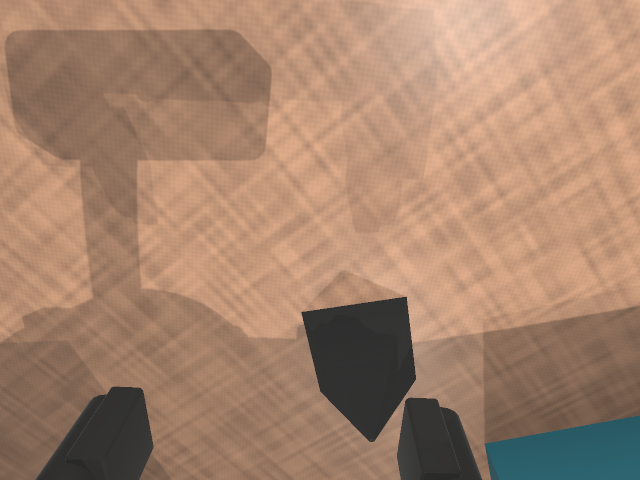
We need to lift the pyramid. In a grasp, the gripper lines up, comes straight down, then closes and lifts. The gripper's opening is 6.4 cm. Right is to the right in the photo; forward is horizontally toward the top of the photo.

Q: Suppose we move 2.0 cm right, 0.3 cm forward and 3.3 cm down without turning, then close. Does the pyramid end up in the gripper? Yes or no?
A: No
